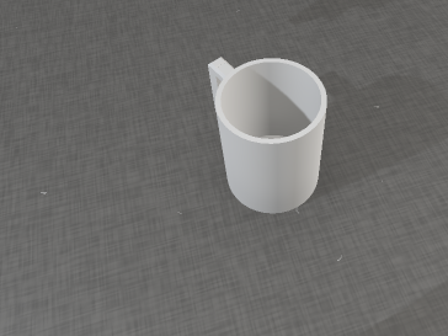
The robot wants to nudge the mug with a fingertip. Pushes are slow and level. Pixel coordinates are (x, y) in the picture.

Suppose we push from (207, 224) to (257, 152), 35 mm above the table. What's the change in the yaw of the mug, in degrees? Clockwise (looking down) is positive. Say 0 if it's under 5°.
0
